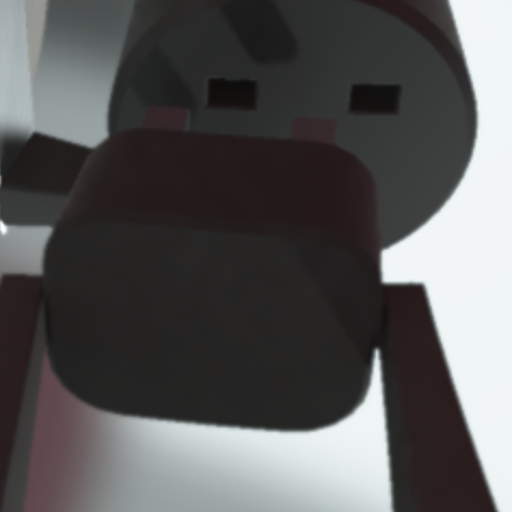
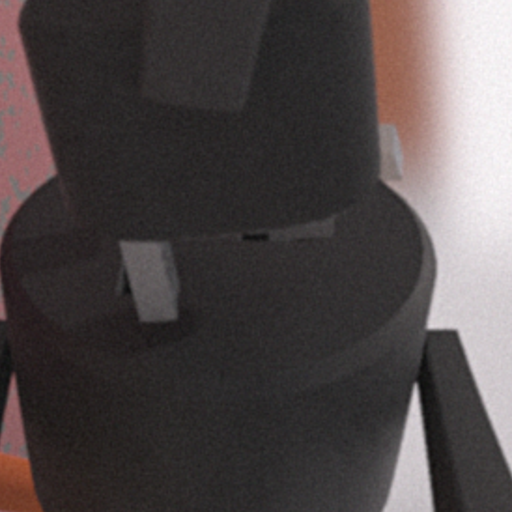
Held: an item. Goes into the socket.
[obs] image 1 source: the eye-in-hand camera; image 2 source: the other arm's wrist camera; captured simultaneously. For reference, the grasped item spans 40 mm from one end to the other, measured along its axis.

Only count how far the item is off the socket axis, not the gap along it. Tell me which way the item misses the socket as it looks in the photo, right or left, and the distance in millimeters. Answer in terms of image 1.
Left, 9.3 millimeters
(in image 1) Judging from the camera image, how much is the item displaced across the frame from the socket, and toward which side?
9.3 mm toward the left
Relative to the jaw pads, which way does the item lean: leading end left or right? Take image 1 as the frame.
right
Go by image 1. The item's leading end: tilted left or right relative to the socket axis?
right
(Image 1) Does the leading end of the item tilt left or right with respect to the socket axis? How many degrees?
3° right
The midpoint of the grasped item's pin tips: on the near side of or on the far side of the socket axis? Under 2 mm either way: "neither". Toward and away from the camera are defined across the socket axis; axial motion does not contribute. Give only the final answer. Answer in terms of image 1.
far side
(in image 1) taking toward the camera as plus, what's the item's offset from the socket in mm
-2.6 mm
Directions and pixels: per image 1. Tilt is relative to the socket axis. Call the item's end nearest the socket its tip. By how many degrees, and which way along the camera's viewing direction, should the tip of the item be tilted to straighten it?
9° toward the camera
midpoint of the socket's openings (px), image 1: [299, 146]
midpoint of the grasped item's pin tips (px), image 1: [238, 177]
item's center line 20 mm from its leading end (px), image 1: [225, 246]
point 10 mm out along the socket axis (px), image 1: [299, 185]
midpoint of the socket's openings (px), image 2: [219, 227]
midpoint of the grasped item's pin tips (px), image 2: [241, 238]
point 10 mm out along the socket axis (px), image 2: [220, 166]
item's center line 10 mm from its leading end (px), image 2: [231, 175]
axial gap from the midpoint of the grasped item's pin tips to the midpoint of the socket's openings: 0.0050 m
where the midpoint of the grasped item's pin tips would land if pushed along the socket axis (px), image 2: [240, 269]
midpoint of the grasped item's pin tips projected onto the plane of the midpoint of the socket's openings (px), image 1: [240, 157]
